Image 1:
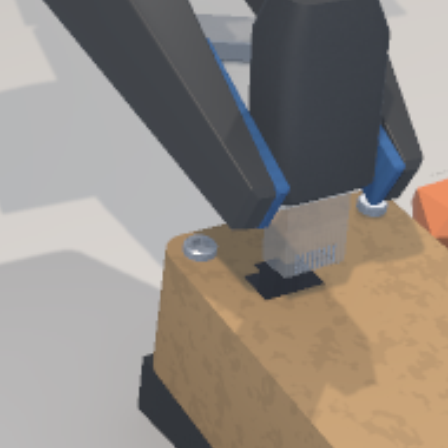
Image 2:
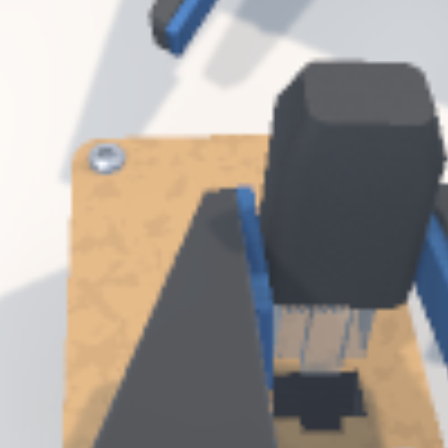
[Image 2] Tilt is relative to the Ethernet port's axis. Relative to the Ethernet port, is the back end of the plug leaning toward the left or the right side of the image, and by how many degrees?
Toward the right side, 4 degrees

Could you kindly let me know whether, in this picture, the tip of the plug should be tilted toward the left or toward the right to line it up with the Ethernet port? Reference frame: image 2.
The tip should be tilted toward the right.

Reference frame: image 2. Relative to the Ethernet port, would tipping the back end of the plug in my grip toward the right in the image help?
No

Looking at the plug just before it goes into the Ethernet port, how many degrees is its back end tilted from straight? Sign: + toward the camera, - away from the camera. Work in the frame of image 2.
+5°

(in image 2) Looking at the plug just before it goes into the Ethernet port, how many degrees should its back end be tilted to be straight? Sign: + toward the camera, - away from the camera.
-5°

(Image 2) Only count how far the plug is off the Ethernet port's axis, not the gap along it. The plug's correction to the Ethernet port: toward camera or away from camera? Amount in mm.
Toward camera, 3.6 mm.

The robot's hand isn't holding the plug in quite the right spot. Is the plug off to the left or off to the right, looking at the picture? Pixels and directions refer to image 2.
It's off to the left.

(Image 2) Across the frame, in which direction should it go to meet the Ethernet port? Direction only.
right

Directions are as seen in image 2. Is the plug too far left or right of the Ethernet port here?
left
